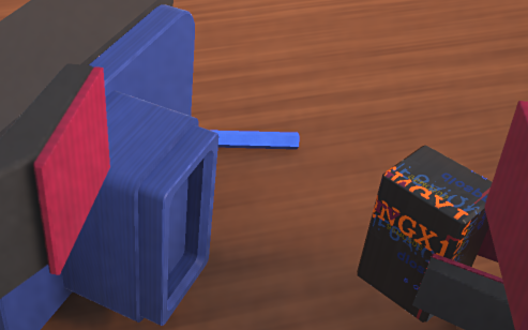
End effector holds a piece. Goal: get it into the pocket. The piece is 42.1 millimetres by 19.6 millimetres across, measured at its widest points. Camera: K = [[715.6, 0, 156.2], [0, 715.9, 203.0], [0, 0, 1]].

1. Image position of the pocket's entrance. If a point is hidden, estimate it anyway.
[189, 233]

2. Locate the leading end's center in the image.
[387, 212]

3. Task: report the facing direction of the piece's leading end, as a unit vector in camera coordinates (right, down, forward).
[-0.65, -0.52, 0.56]

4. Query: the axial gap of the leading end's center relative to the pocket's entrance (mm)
47.7

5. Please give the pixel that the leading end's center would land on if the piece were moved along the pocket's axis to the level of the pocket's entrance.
[240, 159]

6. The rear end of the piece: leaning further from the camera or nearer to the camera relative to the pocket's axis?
nearer

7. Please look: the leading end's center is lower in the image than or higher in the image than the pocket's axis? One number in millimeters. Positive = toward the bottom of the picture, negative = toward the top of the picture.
-26.4

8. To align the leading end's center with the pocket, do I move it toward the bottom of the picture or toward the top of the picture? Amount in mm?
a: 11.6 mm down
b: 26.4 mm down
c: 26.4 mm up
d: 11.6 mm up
b

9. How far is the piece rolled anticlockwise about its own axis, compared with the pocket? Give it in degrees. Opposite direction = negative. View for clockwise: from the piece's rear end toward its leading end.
1.4

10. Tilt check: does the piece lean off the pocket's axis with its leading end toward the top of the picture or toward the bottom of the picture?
up

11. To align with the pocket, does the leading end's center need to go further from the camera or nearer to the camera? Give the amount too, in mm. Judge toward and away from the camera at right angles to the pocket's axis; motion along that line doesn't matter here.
22.0 mm nearer

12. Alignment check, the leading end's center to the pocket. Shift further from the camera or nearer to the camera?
nearer

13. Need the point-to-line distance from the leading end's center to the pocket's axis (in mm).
34.4
